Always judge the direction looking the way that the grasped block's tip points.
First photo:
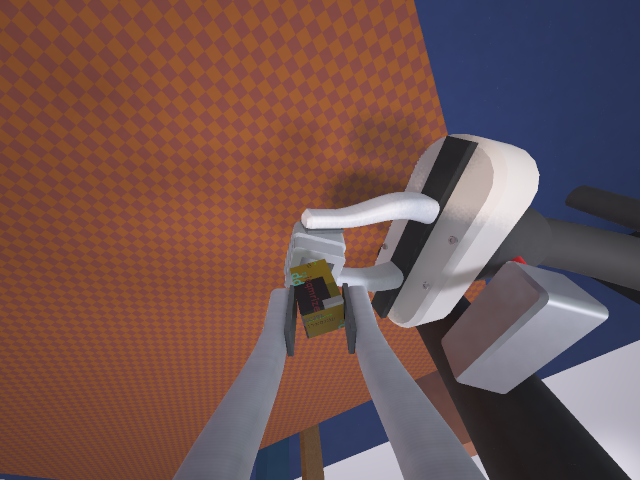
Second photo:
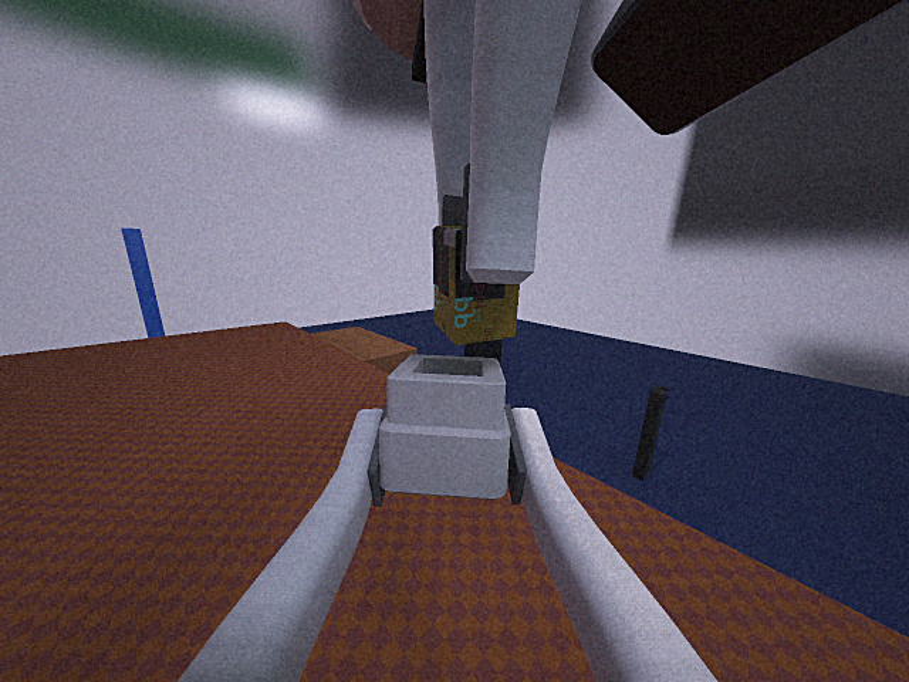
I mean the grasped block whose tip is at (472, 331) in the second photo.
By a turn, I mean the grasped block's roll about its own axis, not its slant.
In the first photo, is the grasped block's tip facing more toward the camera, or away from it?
Away
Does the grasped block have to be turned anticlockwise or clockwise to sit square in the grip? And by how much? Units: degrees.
6° clockwise
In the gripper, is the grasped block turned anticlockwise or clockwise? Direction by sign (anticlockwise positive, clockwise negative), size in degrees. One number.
6
